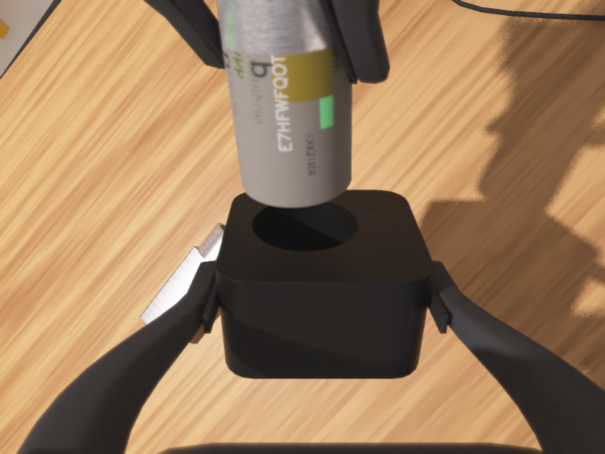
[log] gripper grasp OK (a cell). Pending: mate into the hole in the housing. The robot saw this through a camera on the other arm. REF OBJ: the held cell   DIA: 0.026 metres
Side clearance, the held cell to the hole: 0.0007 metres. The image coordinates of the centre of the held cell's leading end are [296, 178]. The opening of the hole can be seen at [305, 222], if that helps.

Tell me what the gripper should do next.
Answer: Tilt the cell's back end 3° to the right and 6° away from the viewer, pivoting on its tip. Move the cell 2.0 mm to the right and 3.7 mm away from the viewer. Then slide it straight in.

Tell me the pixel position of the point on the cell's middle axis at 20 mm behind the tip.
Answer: [291, 97]

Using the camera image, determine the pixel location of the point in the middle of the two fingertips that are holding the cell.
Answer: [293, 69]

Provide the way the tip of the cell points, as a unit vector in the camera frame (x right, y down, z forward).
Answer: [0.05, 0.81, 0.58]

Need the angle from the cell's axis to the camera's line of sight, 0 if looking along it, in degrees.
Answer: 60

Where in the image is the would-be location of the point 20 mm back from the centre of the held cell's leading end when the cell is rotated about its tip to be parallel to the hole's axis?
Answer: [296, 94]

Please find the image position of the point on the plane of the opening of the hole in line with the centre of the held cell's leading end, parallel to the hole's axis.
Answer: [297, 229]
